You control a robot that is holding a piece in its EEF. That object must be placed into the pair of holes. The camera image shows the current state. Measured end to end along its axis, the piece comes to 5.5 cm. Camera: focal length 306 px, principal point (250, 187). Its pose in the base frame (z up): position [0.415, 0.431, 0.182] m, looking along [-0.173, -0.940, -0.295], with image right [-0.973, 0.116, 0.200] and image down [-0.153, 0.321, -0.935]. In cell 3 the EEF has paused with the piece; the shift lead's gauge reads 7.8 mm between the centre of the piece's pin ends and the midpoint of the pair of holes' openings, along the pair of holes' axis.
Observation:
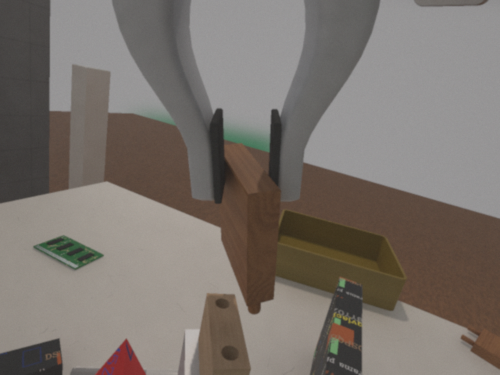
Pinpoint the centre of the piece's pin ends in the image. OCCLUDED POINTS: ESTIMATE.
(244, 286)
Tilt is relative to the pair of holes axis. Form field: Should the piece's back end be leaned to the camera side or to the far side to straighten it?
The back end should be leaned 14° to the far side.
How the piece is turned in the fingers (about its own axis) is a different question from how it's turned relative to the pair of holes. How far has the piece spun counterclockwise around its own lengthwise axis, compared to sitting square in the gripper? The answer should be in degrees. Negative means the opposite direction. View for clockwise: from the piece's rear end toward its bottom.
19
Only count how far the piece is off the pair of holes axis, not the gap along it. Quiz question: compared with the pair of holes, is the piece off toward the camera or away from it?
Away from it
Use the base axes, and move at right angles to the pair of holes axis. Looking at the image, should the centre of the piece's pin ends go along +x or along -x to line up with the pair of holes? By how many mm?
+x, 6.9 mm
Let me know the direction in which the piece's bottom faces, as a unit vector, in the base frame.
[-0.21, -0.19, -0.96]
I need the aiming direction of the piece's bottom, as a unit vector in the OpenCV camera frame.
[-0.01, 0.87, 0.50]
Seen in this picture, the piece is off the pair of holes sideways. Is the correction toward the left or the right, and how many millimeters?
Toward the left, 3.7 mm
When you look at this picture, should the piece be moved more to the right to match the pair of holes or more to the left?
left
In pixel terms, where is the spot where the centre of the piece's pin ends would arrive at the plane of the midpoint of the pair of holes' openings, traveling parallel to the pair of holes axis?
(240, 302)
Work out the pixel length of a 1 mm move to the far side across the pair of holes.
2.0
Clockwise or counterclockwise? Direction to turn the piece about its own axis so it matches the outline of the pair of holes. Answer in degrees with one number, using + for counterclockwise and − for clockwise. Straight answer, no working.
-9
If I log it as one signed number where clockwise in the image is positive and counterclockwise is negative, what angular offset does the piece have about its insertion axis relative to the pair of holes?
-9°
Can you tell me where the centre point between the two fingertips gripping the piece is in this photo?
(246, 192)
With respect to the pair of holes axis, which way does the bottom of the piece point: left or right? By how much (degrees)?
right, 9 deg
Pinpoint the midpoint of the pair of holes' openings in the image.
(226, 325)
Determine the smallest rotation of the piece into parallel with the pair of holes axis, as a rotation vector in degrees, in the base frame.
[11, -12, 0]
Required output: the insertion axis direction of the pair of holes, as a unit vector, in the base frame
[0.00, 0.00, -1.00]
